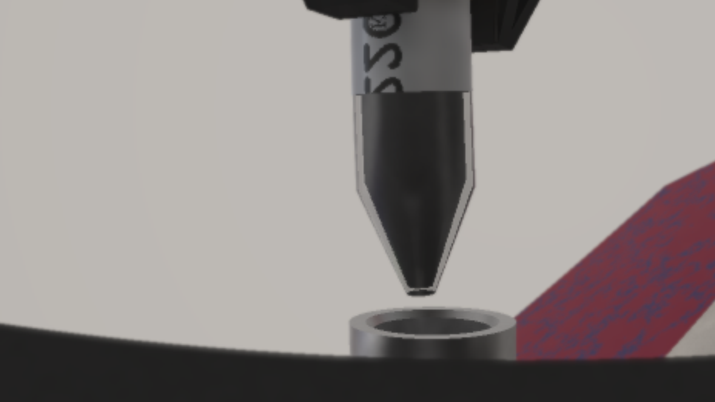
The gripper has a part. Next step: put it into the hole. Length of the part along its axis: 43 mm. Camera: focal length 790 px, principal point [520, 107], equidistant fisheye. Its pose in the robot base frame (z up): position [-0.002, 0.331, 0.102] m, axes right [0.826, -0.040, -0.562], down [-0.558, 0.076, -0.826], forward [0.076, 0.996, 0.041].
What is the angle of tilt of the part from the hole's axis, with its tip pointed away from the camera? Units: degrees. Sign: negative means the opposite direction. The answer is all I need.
4
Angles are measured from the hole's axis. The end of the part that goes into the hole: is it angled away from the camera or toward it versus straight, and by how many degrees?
Away from the camera, 4°
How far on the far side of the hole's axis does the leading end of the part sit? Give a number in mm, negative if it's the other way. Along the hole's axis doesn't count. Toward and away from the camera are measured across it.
-9.6
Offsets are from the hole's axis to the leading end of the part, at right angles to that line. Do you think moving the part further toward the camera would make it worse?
Yes
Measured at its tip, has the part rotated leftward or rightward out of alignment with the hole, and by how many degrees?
Rightward, 2°
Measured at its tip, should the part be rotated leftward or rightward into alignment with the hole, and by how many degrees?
Leftward, 2°
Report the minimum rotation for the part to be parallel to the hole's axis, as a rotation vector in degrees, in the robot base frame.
[-3, 2, 2]
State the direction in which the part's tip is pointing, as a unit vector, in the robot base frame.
[-0.53, 0.07, -0.84]
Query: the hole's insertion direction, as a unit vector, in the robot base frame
[-0.56, 0.00, -0.83]
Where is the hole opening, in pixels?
[432, 321]
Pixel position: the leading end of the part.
[420, 293]
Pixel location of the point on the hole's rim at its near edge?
[433, 333]
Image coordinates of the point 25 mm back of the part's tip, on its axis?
[411, 53]
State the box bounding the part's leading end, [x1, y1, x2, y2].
[406, 289, 435, 296]
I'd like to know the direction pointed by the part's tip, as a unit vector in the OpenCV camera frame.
[0.03, 1.00, 0.00]
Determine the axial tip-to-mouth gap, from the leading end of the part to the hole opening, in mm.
4.9 mm
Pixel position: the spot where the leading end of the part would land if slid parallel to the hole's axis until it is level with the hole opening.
[421, 338]
